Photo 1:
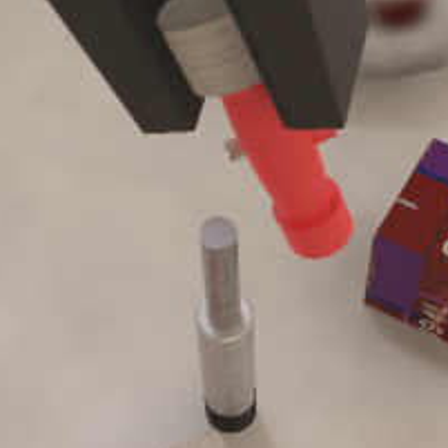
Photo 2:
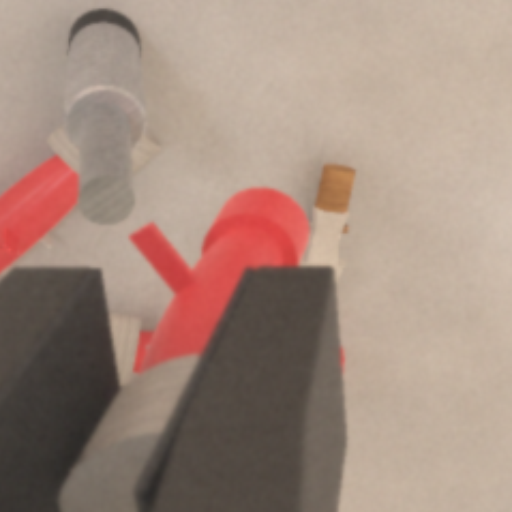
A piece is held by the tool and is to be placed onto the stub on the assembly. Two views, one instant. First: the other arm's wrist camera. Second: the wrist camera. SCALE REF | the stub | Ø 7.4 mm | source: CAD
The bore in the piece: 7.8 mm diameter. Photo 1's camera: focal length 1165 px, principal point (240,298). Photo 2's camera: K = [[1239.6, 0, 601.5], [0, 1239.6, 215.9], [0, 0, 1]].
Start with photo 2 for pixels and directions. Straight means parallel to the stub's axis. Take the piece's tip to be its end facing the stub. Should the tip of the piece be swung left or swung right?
It should be swung left.
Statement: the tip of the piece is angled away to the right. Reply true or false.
true
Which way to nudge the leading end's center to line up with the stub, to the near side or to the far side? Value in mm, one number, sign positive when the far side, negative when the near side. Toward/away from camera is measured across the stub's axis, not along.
-2.6
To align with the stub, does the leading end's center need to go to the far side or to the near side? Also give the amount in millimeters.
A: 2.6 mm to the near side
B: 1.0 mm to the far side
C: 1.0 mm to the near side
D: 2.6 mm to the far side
A
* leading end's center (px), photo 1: (320,231)
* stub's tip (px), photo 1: (218,232)
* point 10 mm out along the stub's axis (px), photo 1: (216,204)
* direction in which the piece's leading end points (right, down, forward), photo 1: [0.32, 0.51, 0.80]
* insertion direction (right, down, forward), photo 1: [0.02, 0.48, 0.88]
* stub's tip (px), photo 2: (106,200)
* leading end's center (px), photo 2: (264,227)
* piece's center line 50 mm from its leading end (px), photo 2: (160,434)
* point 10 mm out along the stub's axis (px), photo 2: (106,228)
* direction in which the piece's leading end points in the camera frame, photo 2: [-0.04, -0.40, 0.91]
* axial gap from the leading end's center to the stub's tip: 10.9 mm
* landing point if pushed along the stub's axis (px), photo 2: (255,198)
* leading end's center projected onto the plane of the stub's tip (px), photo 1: (317,261)
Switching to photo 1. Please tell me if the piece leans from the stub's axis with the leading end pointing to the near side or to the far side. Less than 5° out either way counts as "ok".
ok
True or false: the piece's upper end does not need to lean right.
false
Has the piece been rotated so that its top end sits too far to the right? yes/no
no
